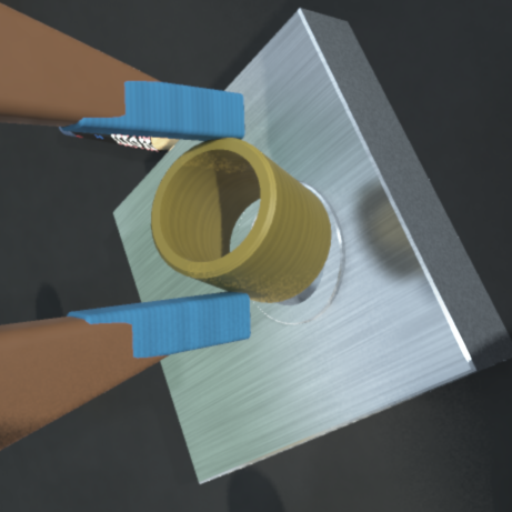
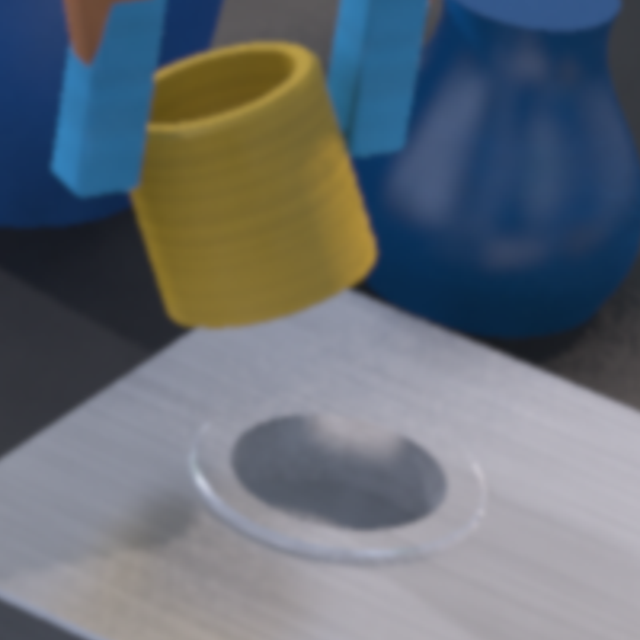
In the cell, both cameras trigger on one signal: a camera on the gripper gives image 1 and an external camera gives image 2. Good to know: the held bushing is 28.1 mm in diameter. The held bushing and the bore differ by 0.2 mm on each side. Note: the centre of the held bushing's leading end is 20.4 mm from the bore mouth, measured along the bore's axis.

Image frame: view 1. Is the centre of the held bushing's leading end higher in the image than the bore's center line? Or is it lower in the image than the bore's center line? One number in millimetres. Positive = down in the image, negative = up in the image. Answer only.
-2.8
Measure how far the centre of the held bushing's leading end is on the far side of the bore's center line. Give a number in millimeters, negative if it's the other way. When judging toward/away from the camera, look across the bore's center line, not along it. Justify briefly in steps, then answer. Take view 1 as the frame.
View 1: leading end at (273, 241), bore at (284, 252)
View 2: leading end at (271, 278), bore at (338, 471)
Let g be the gap along the axis, d the offset away from view 1's camera, and s the offset downward in view 1
s ≈ -2.8 mm
In view 1 it looks 2.3 mm out along the axis: 0.7 g + 0.72 d + 0.01 s = 2.3
In view 2 it looks 23.1 mm out along the axis: 0.86 g - 0.39 d + 0.33 s = 23.1
Solving: g = 20.4 mm, d = -16.6 mm
So: -16.6
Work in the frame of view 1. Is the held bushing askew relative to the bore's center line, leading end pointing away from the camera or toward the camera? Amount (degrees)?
Away, 19°
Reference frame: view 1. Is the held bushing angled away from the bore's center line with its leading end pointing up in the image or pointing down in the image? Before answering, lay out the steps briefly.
Leading end at (273, 241)
20 mm back along its center line: (228, 216)
If it were straight, that would be at (203, 245)
The difference has a component of 27.2 px up in the image
At about 4.95 px/mm, that's 27.2 / 4.95 = 5.5 mm
Its back end leans asin(5.5 / 20) = 16° that way, so its leading end points down in the image
So: Down
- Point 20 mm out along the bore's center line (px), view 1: (227, 256)
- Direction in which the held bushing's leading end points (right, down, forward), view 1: [0.48, 0.27, 0.84]
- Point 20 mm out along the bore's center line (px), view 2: (361, 337)
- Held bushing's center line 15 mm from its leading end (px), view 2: (239, 175)
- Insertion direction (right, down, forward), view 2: [-0.12, 0.89, 0.43]
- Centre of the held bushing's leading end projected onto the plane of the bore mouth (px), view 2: (250, 412)
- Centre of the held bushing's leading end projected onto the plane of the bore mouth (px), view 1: (331, 237)
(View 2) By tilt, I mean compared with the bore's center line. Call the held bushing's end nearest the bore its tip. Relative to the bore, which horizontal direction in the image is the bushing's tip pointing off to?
Right
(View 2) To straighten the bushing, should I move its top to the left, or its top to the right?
Top to the right
